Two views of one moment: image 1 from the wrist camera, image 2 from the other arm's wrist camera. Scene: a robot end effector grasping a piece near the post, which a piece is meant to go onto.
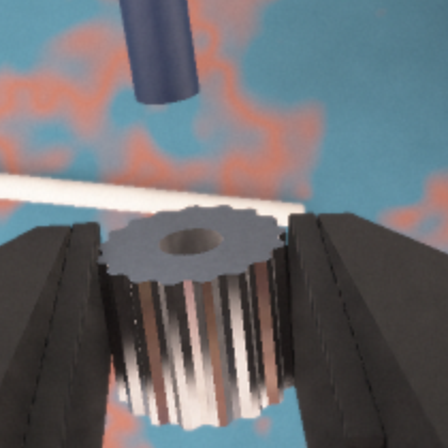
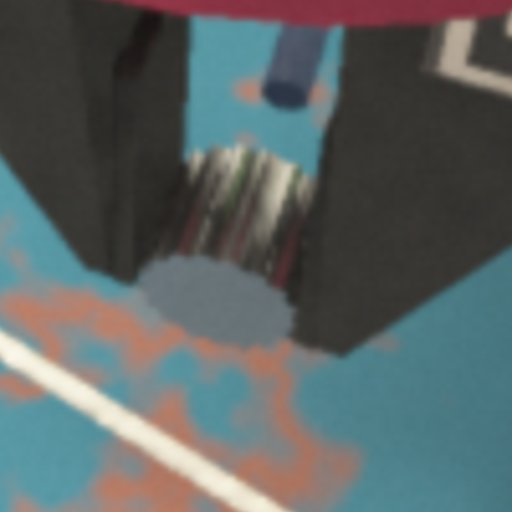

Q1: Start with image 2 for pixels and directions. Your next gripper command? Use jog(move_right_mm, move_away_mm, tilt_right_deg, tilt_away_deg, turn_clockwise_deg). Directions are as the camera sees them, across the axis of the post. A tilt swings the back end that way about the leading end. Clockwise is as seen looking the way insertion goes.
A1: jog(0.0, -0.1, 2, 0, 0)
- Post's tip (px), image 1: [167, 94]
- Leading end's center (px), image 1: [190, 241]
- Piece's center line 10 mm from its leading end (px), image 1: [203, 346]
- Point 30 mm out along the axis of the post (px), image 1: [218, 418]
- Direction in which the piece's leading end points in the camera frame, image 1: [-0.10, -0.89, -0.43]
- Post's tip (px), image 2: [284, 96]
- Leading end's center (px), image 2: [254, 194]
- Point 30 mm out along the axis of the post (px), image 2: [209, 340]
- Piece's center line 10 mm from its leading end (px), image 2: [226, 276]
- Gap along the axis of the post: 13 mm
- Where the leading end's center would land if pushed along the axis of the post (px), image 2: [284, 96]
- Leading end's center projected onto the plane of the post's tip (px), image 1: [167, 93]
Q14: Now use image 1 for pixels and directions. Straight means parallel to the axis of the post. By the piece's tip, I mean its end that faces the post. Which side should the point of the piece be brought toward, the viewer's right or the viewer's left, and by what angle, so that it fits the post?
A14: The viewer's left, 2°
